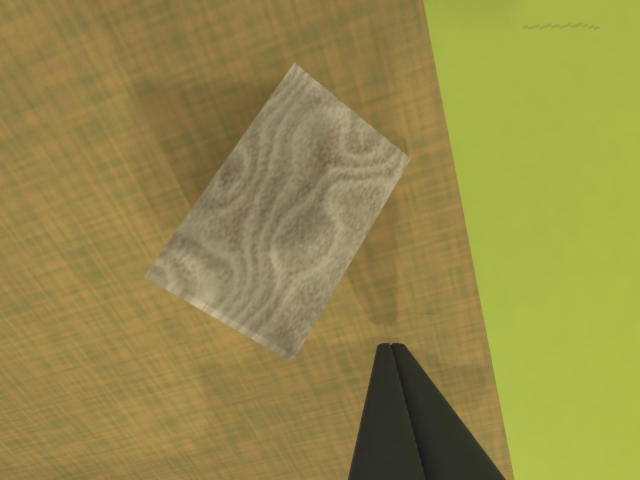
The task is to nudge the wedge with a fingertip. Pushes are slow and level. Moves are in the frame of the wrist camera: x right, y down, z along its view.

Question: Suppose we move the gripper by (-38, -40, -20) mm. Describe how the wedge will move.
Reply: It slides, and turns clockwise by about 40° (seen from above).
